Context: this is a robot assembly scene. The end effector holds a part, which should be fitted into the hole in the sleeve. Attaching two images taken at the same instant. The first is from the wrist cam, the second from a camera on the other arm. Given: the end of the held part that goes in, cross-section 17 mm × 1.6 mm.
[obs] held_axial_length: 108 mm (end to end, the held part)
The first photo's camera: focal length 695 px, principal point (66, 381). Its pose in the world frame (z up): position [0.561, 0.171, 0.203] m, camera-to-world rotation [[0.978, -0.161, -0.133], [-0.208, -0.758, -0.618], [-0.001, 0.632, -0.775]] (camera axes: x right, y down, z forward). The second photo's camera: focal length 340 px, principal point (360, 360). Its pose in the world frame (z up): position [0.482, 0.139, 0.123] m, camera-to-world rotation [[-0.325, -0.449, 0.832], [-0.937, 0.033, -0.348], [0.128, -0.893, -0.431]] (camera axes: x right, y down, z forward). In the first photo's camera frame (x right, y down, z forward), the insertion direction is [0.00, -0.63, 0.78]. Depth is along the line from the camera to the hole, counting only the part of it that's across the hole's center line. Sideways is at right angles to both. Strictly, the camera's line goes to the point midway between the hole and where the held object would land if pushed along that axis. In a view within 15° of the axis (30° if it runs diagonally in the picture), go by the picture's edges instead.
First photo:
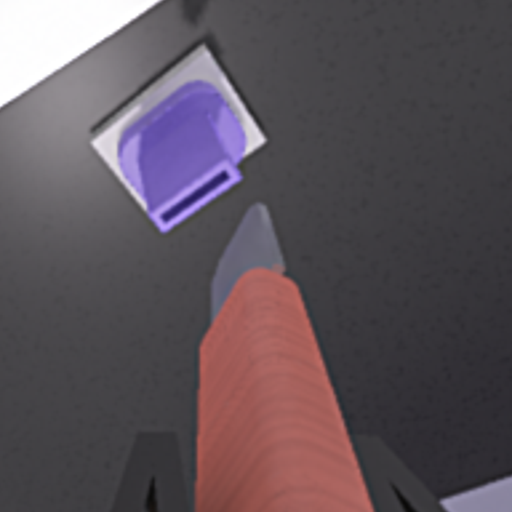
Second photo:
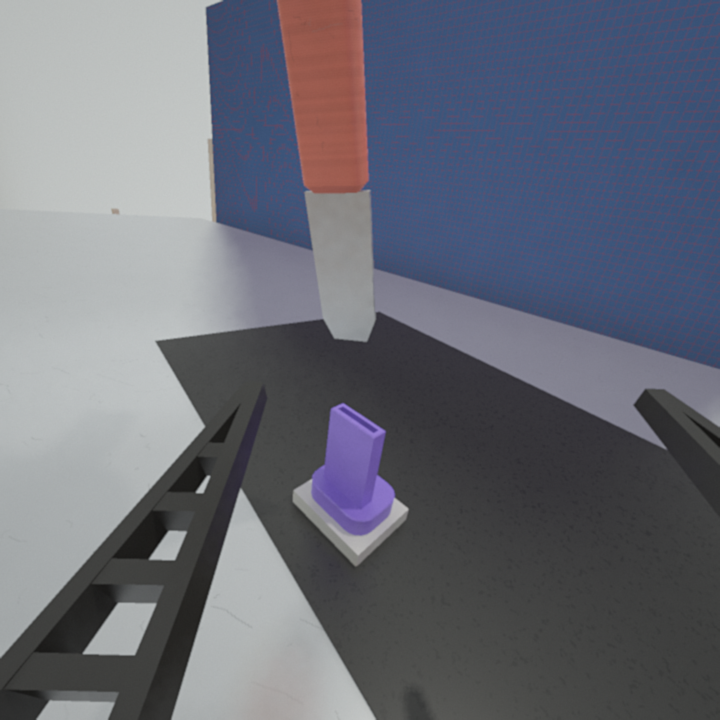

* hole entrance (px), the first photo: (194, 197)
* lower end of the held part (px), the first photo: (236, 234)
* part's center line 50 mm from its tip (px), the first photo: (249, 332)
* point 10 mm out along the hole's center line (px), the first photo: (200, 216)
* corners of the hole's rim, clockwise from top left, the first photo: (158, 215), (224, 168), (231, 178), (165, 224)
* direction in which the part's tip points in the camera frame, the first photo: [0.18, -0.44, 0.88]
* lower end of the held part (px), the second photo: (350, 339)
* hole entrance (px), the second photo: (357, 419)
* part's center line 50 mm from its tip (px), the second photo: (334, 168)
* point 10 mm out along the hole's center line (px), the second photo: (361, 395)
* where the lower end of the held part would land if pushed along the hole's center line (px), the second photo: (341, 413)
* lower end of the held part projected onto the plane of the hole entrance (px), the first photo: (212, 174)
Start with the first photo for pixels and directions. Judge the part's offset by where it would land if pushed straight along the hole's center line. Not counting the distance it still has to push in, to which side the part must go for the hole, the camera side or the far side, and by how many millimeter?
To the far side, 3.7 mm.
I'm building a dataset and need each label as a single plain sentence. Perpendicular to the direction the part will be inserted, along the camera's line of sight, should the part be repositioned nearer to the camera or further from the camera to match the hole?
It should be repositioned further from the camera.
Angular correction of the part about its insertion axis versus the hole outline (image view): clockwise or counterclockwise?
clockwise
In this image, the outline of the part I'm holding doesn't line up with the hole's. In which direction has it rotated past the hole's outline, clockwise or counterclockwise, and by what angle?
Counterclockwise, 29°.
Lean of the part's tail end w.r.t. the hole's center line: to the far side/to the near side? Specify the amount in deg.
near side, 15°
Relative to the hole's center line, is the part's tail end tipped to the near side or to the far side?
near side
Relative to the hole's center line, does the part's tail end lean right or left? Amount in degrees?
left, 4°
